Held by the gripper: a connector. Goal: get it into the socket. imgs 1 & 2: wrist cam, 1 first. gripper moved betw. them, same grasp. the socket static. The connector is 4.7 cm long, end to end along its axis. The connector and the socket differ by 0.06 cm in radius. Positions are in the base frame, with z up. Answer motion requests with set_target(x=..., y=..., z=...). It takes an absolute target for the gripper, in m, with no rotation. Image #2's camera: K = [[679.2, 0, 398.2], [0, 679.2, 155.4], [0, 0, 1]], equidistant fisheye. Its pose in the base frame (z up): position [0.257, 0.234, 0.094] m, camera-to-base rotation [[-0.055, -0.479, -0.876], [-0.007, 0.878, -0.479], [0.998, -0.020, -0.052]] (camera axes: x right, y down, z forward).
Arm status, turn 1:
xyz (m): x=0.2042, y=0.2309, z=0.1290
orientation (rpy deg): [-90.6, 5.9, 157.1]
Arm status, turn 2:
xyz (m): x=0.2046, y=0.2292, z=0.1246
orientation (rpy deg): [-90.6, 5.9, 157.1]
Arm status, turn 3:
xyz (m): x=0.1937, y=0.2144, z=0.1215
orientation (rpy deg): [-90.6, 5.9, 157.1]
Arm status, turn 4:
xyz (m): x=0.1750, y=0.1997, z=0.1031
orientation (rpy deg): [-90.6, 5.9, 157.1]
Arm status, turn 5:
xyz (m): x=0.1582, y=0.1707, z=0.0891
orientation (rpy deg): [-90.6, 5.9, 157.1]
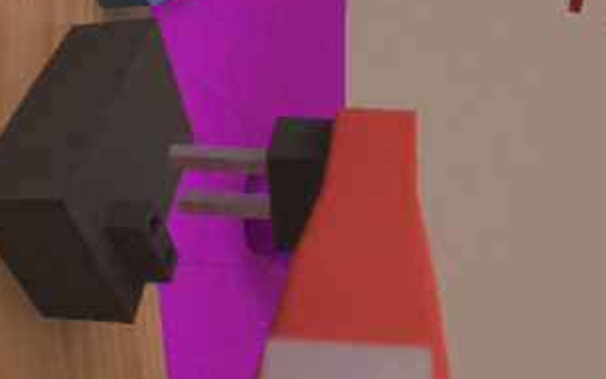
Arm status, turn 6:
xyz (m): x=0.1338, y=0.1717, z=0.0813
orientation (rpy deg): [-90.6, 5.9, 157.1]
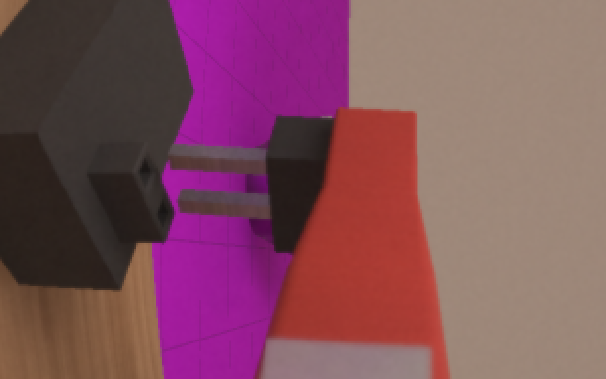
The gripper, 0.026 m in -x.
set_target(x=0.1078, y=0.1717, z=0.0813)
